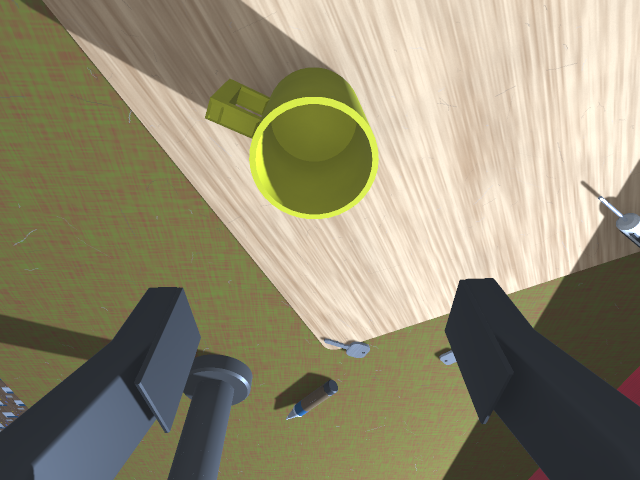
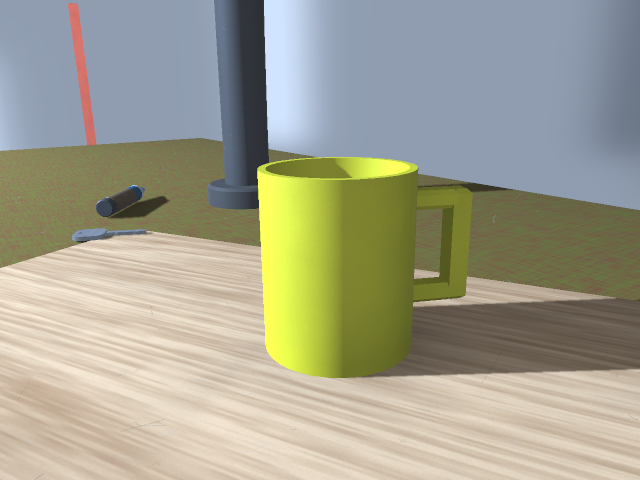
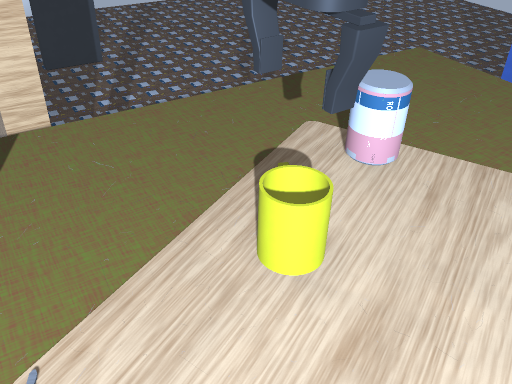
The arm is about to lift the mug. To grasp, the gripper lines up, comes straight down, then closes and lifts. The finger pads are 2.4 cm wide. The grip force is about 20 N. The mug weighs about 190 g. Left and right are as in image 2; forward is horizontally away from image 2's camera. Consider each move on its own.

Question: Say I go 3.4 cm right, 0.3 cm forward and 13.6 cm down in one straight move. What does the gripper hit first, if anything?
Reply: The mug

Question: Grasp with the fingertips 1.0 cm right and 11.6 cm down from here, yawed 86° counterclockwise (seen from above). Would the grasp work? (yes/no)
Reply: yes

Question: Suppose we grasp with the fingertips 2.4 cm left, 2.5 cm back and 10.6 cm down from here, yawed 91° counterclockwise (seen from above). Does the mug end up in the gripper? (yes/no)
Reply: no

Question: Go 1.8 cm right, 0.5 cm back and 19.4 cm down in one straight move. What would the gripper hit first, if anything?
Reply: The mug

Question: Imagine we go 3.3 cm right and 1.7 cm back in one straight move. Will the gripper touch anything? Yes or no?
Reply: No

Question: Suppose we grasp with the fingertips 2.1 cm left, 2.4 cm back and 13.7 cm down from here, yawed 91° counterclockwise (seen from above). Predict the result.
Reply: It slips out as the fingers close.
